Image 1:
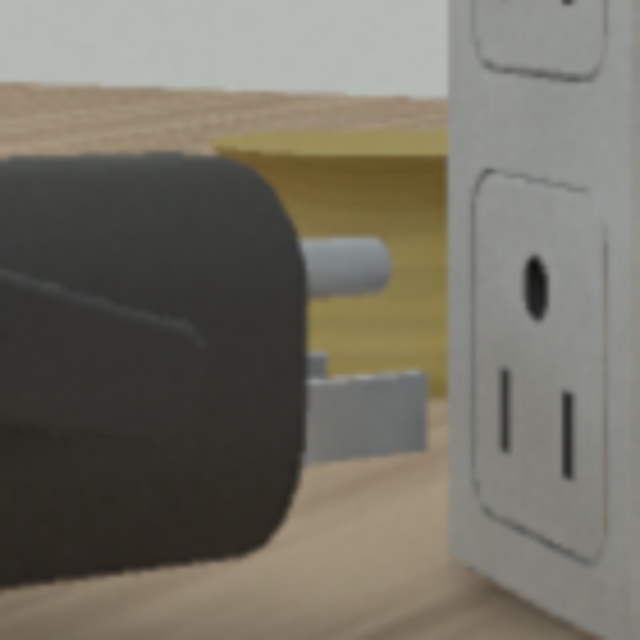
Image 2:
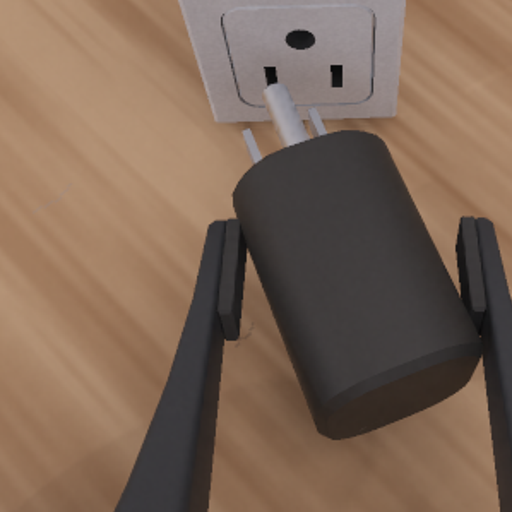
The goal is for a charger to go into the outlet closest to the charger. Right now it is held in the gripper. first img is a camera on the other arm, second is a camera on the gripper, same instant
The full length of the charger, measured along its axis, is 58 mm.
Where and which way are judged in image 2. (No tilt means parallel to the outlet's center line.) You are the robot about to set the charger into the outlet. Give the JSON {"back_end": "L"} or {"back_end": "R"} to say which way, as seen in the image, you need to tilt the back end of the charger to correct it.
{"back_end": "L"}

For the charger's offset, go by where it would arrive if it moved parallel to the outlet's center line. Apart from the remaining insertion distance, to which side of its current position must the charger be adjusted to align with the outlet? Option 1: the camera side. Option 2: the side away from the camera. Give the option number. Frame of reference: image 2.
2

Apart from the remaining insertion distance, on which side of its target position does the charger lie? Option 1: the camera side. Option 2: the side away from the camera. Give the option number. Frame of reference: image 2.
1

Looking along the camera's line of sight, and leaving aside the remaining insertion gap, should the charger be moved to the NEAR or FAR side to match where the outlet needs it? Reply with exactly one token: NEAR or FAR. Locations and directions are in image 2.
FAR

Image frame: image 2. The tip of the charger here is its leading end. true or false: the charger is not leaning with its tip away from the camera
false

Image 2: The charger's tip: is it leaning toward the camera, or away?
away

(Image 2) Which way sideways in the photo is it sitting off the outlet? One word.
left

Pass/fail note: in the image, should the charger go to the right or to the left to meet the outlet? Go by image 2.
To the right

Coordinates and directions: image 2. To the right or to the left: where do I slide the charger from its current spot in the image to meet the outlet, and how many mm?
To the right, 4.8 mm
